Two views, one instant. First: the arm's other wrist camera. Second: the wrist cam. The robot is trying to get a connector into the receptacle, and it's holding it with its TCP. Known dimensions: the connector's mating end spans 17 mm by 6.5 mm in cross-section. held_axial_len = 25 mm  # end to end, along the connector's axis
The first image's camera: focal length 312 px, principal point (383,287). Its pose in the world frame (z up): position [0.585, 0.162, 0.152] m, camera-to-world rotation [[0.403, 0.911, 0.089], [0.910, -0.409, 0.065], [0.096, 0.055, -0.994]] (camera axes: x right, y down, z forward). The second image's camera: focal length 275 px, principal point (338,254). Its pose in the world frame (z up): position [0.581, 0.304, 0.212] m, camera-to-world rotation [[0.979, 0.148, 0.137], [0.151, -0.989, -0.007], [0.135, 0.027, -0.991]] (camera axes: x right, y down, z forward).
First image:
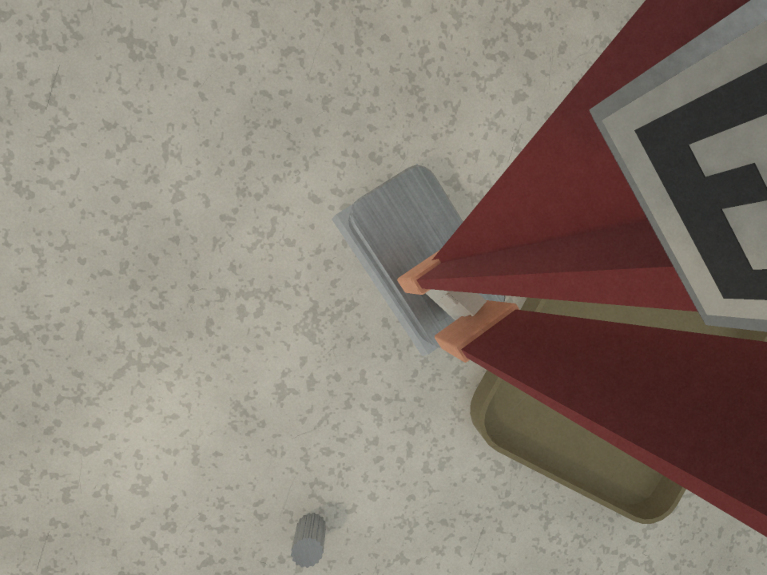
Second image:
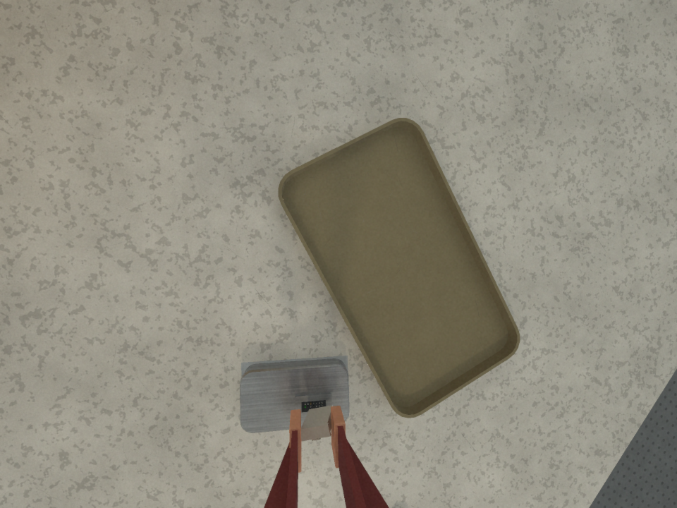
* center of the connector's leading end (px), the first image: (444,301)
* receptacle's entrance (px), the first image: (438,287)
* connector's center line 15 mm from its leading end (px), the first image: (453,295)
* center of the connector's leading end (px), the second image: (321,411)
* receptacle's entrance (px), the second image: (313,406)
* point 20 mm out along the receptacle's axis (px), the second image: (315,421)
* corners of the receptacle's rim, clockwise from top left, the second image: (301,402), (325,400), (326,410), (301,412)
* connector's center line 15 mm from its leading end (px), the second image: (317,423)
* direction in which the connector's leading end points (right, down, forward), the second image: [0.12, 0.05, 0.99]
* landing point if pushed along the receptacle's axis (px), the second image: (321,408)
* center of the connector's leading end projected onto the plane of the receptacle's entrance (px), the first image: (441,300)

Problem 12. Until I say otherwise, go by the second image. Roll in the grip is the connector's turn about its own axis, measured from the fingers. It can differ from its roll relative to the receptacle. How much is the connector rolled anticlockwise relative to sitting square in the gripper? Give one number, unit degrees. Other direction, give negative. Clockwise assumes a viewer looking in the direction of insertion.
12

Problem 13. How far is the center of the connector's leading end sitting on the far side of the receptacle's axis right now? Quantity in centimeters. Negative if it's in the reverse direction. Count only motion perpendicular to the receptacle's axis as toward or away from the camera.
0.24

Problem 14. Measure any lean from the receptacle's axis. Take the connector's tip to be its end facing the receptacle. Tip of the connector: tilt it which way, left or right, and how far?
14° to the left

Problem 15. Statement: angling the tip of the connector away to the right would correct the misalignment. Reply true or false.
false

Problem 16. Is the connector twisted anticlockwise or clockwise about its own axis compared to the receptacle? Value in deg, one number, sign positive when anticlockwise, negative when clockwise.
12

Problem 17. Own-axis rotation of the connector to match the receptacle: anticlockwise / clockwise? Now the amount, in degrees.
12° clockwise
